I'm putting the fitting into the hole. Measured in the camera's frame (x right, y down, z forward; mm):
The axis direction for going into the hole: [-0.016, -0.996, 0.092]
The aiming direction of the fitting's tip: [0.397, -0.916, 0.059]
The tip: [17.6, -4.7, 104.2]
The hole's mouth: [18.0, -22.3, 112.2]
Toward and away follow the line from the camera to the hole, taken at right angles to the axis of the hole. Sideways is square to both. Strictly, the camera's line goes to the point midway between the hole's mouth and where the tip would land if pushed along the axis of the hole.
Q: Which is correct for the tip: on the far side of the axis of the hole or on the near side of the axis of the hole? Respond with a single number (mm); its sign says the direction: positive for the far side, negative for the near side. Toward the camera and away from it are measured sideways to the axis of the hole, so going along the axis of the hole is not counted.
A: -6.4
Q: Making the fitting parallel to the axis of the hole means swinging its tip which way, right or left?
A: Left
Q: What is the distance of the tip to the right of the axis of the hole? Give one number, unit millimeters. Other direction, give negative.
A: 0.4
